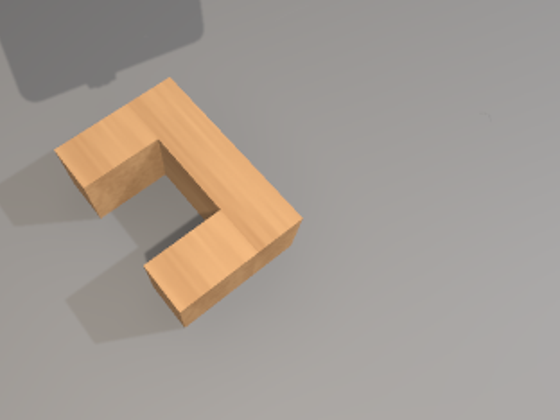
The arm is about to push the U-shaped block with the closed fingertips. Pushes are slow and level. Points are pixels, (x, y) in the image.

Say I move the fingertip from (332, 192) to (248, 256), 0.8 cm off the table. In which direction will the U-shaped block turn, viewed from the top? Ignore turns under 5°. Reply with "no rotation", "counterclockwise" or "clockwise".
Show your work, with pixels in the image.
In the image, it goes mostly left.
The center of mass is at (185, 193). Projected to the push's height, it's at (186, 199).
The push's line passes below the center of mass.
Pushing left, below the center of mass, turns it clockwise.
Answer: clockwise
